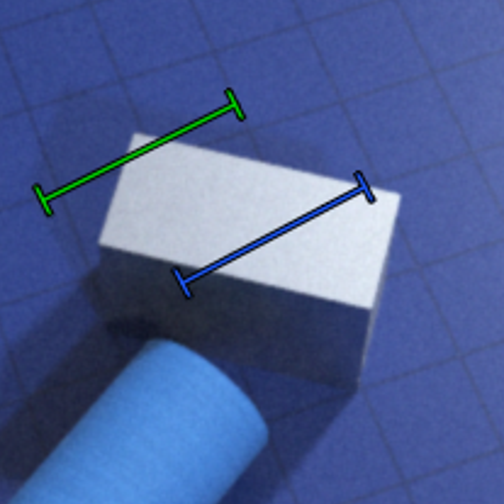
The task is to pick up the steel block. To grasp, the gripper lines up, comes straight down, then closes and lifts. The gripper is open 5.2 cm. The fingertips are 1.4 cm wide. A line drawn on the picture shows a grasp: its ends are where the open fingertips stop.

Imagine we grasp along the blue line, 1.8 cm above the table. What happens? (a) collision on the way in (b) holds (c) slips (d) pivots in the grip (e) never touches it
a
